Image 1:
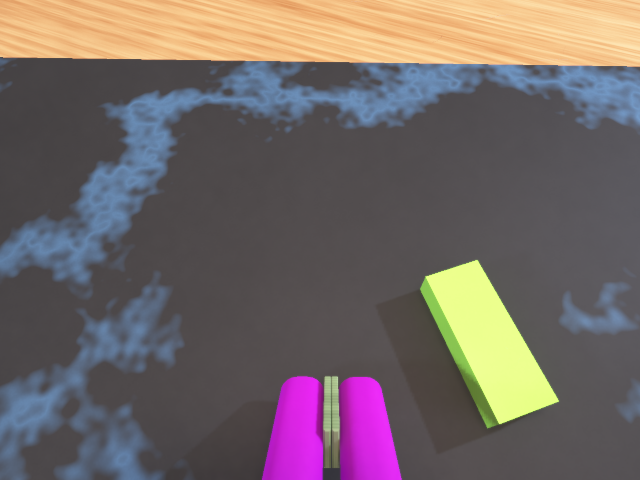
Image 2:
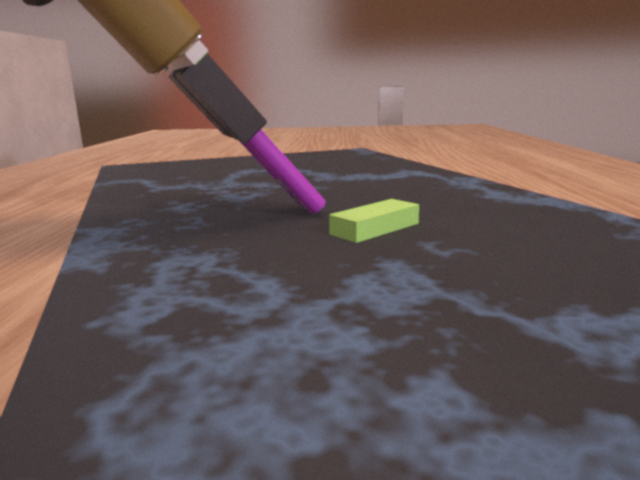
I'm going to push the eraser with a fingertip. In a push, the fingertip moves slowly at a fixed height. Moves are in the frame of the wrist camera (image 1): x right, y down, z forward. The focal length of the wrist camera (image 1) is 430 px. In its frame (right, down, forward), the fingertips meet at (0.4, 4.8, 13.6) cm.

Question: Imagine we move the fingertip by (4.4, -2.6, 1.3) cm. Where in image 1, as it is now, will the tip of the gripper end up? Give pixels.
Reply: (456, 304)

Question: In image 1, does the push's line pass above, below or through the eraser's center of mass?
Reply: Above it

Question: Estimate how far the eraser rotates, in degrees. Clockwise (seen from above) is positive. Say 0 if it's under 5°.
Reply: 34
